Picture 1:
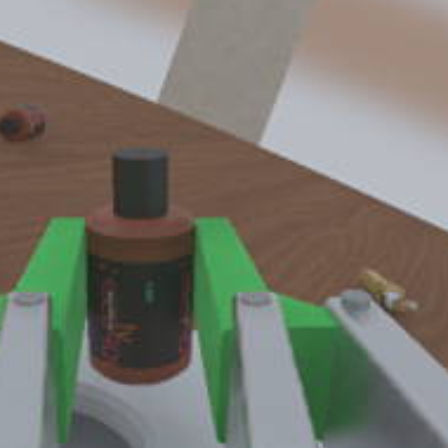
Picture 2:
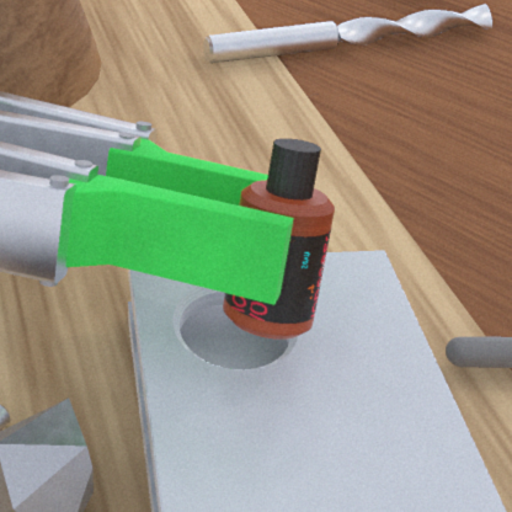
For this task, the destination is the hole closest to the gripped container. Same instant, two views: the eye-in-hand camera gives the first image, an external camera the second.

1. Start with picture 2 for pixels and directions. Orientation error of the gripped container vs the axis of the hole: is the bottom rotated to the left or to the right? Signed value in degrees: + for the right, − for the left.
-3
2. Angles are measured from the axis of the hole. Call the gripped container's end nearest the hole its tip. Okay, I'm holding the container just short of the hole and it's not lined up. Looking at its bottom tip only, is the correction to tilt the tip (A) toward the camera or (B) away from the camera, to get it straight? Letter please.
B
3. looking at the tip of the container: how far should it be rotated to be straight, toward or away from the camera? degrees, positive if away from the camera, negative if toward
+19°
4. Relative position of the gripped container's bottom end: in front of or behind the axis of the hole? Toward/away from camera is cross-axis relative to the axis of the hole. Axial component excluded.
In front
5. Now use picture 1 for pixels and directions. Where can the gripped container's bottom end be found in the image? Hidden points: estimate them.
[140, 365]
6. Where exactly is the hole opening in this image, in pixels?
[83, 421]
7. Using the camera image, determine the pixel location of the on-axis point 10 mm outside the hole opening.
[97, 383]
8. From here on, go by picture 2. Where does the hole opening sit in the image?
[234, 323]
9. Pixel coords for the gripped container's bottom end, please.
[266, 321]
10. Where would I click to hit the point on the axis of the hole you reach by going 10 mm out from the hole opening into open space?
[237, 296]
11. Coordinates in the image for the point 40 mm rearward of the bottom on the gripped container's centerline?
[292, 171]
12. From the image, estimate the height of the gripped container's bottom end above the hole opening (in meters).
0.0120 m
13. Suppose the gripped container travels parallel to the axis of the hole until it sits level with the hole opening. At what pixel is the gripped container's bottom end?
[262, 355]
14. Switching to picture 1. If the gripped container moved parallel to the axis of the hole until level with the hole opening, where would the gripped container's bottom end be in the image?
[122, 410]
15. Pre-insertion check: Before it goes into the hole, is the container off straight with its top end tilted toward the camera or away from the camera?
Its top end is tilted 3° toward the camera.
